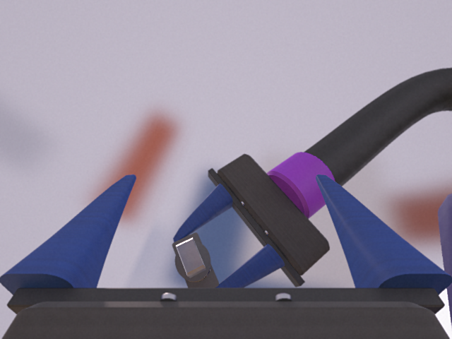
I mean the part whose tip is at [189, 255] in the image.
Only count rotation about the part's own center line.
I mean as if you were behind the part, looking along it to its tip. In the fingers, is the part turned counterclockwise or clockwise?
Counterclockwise
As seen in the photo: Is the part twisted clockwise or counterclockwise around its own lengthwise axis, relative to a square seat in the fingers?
Clockwise
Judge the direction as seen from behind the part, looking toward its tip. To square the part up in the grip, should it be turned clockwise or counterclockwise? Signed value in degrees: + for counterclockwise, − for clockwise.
-10.8
